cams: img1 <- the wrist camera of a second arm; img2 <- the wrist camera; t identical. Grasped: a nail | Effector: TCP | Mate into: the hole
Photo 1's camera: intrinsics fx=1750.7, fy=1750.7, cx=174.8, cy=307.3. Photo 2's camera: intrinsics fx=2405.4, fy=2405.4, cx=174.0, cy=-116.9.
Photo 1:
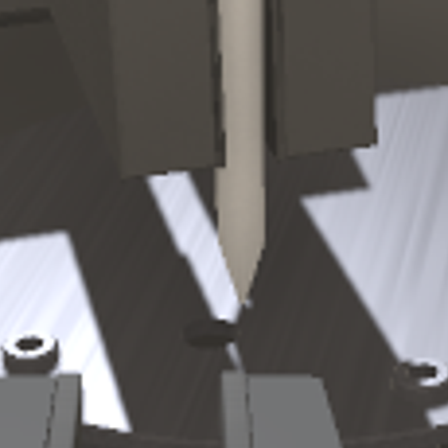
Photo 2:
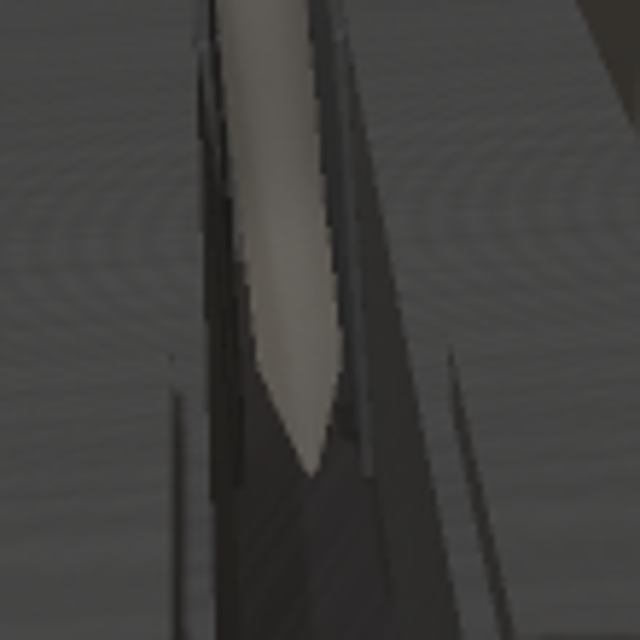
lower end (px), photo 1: (242, 302)
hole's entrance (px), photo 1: (210, 333)
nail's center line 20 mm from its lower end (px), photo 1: (239, 139)
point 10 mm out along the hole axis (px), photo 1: (205, 253)
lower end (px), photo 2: (311, 469)
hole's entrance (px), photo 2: (382, 420)
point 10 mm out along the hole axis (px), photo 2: (373, 281)
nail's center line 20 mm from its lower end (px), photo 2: (280, 180)
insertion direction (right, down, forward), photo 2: [0.08, 0.95, 0.30]
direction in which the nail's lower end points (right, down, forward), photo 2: [0.11, 0.94, 0.31]
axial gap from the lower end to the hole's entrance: 0.2 mm
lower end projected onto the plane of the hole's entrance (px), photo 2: (311, 471)
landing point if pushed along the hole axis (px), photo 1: (242, 303)

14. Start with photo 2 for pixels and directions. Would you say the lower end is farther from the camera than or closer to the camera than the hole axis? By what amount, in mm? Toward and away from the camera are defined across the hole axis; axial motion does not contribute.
5.7 mm closer

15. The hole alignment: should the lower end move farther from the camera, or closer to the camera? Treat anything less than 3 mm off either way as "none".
farther

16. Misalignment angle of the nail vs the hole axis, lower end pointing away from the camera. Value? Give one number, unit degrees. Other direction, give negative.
1

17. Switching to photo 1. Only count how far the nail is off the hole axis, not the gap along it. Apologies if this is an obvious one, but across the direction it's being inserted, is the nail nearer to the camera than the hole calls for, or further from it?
further
